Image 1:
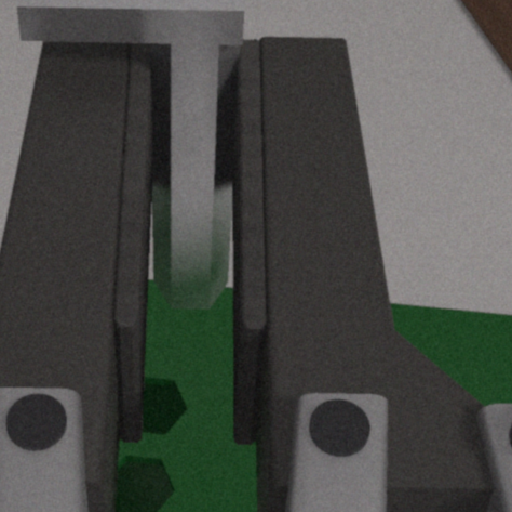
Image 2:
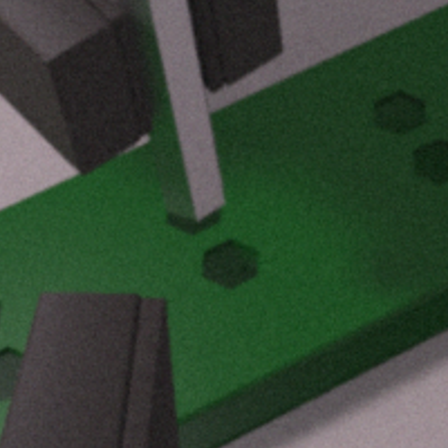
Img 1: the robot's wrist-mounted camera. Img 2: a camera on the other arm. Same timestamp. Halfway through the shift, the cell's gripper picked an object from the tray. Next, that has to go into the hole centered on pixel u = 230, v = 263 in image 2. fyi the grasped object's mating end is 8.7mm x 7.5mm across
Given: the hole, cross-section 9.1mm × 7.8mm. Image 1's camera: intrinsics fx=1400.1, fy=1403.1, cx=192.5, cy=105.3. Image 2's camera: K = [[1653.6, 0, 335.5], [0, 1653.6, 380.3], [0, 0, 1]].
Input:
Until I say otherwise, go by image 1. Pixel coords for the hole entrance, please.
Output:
x=152, y=405
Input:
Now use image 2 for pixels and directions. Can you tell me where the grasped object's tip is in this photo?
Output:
x=194, y=196
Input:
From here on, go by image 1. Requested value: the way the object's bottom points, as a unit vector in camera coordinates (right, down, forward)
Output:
[-0.01, 0.67, 0.74]
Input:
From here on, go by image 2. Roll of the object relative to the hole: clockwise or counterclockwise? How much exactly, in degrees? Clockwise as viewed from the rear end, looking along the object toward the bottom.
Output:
counterclockwise, 7°
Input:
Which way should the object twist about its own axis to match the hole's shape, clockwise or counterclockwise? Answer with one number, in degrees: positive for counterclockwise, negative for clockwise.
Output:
-7
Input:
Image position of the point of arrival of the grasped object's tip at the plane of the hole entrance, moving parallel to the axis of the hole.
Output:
x=211, y=296
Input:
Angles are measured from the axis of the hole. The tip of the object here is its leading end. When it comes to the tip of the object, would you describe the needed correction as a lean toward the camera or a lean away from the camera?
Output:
Toward
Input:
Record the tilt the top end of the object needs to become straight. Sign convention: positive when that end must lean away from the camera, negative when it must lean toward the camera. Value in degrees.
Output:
2°
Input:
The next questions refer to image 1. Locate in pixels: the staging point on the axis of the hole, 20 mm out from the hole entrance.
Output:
x=144, y=318
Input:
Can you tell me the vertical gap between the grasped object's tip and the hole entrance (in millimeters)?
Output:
22.5 mm
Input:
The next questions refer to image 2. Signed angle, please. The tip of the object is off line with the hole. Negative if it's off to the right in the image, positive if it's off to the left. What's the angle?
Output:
-2°
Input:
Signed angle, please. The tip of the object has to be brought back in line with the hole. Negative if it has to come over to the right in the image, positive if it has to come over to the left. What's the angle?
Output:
2°
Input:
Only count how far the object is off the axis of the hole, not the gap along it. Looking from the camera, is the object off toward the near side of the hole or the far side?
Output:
Near side
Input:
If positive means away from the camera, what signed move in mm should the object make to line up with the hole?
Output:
+5.2 mm
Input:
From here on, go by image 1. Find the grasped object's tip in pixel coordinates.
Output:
x=190, y=284
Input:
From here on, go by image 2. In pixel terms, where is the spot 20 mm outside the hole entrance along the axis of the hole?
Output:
x=217, y=174
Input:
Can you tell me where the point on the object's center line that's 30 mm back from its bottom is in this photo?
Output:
x=160, y=37
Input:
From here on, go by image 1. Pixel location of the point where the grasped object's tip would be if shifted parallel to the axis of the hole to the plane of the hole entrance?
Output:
x=195, y=384
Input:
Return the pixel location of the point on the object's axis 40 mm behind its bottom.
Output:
x=195, y=41
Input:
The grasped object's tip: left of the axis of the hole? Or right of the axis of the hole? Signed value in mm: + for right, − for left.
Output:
+5.7
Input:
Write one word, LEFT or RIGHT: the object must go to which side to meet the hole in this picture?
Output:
LEFT
